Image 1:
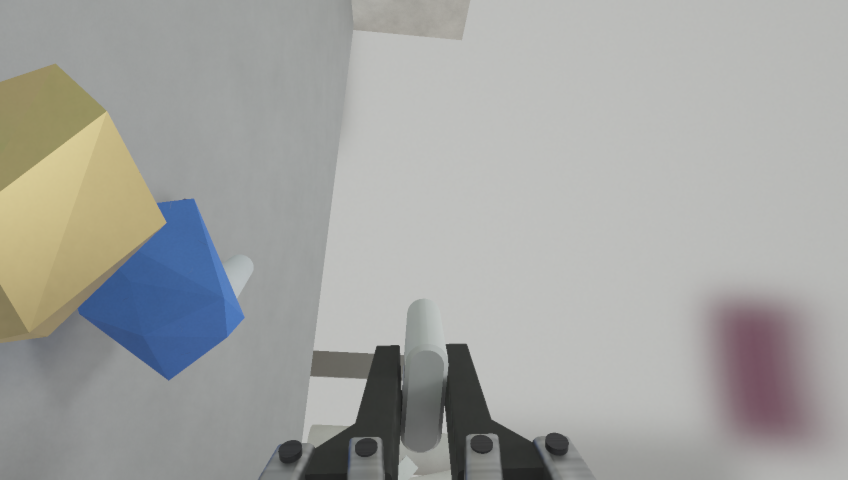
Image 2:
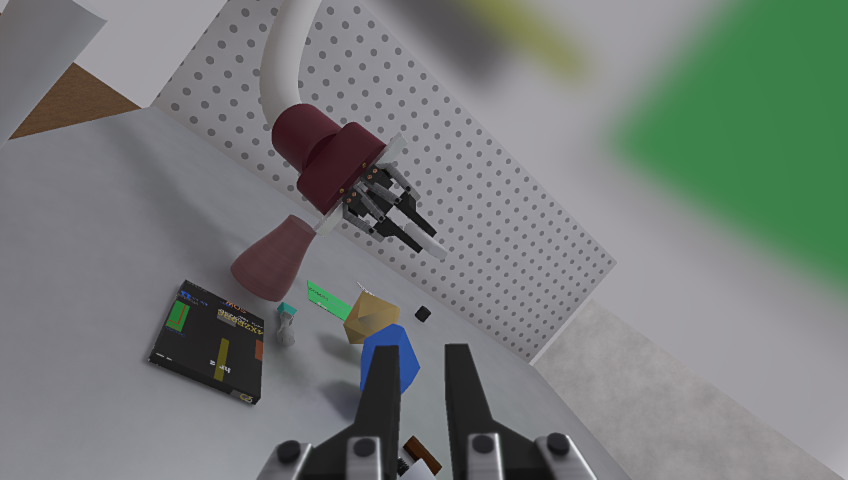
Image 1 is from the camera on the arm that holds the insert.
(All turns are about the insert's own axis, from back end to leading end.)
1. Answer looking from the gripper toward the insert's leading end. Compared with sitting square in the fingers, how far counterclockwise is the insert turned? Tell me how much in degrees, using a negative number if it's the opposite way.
-6

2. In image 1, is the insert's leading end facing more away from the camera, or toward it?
Away
